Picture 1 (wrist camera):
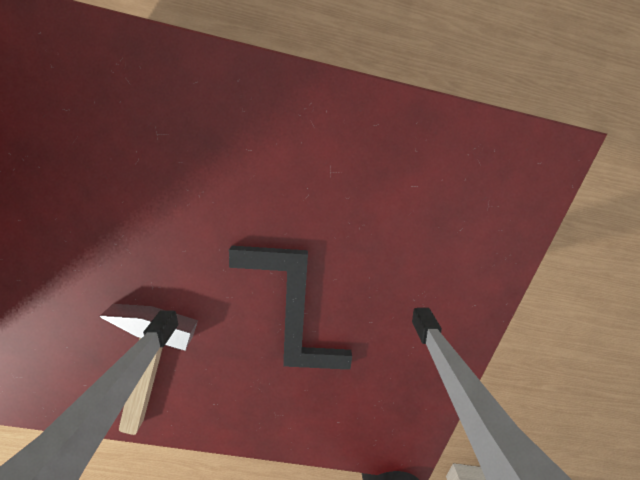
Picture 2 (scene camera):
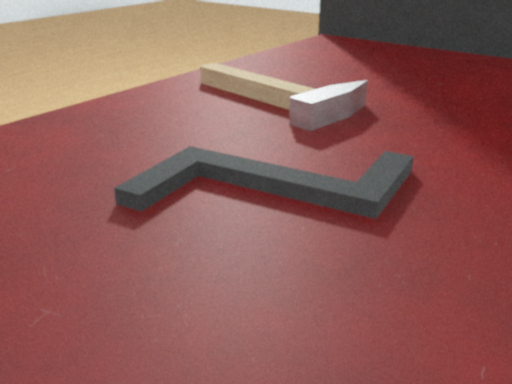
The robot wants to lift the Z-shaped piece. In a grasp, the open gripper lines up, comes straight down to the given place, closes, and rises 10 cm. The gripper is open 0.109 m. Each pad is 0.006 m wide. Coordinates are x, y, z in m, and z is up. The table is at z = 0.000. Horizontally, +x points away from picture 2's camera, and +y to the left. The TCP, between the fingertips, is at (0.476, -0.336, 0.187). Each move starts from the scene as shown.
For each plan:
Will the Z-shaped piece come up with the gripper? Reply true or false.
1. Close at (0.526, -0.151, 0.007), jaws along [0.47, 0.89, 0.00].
true
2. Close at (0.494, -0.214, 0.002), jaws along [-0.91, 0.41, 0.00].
false
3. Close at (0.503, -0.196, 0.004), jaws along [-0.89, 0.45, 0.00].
false
